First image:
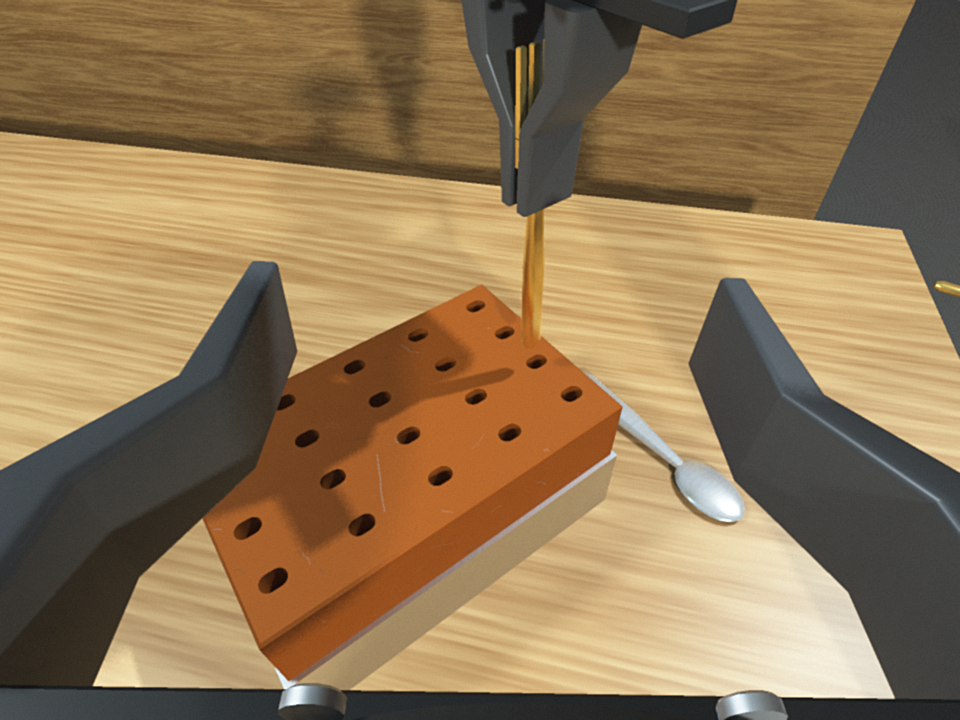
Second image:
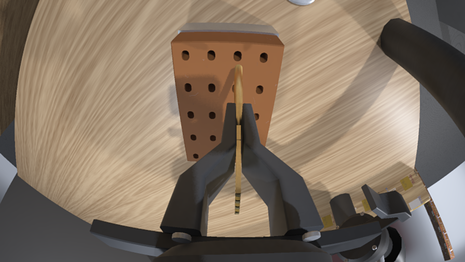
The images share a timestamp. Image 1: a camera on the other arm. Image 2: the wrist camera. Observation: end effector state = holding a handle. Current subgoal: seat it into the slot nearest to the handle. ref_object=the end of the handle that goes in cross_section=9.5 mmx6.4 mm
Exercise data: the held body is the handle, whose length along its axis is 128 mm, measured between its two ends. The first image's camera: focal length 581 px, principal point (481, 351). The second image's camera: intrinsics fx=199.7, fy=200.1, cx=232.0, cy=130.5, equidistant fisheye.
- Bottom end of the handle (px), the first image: (530, 344)
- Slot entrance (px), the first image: (536, 361)
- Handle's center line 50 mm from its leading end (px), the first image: (533, 254)
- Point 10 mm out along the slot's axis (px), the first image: (537, 347)
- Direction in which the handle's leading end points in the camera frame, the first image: [0.03, 0.70, 0.71]
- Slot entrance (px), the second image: (237, 56)
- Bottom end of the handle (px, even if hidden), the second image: (238, 67)
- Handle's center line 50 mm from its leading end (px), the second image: (238, 97)
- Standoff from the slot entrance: 15 mm
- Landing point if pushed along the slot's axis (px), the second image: (238, 61)
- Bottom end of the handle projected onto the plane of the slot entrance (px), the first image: (529, 367)
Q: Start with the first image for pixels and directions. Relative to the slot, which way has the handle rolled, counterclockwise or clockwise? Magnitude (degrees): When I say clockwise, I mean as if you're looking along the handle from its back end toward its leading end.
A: Counterclockwise, 2 degrees
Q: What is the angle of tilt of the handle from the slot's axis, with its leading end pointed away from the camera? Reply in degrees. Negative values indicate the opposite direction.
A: -1
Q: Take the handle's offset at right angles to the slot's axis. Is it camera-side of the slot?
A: Yes.
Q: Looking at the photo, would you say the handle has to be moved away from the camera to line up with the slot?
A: Yes
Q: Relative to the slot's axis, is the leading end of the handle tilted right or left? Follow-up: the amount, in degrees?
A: Right, 1 degree
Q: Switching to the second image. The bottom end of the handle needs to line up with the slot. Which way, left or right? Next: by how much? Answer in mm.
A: 0 mm
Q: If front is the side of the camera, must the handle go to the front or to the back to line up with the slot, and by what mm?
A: To the front, 5 mm.
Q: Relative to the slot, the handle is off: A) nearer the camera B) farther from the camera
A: B
